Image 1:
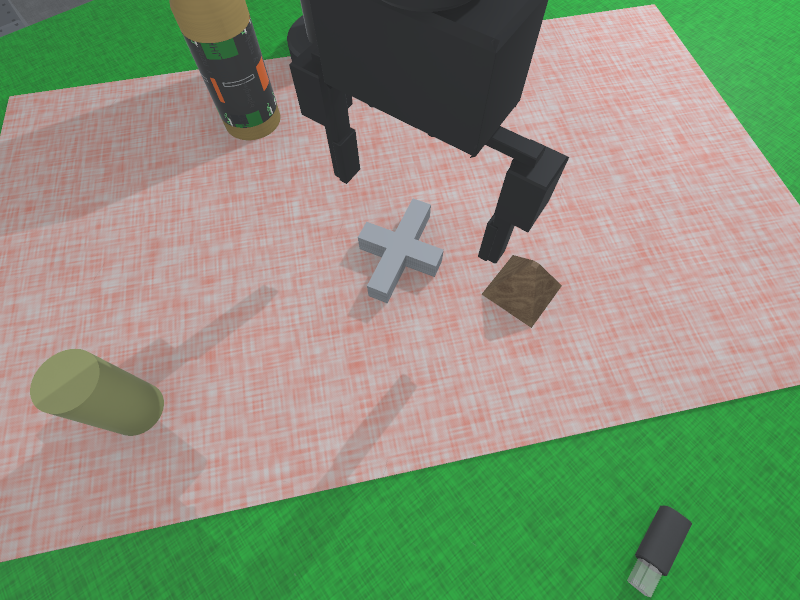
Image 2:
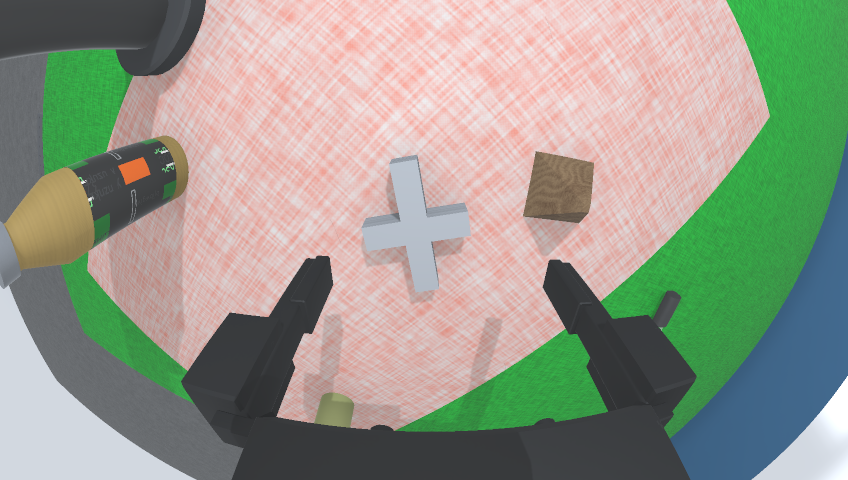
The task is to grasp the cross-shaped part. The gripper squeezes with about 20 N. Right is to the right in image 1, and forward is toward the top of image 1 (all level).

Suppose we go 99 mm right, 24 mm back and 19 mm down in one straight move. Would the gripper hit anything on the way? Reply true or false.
false
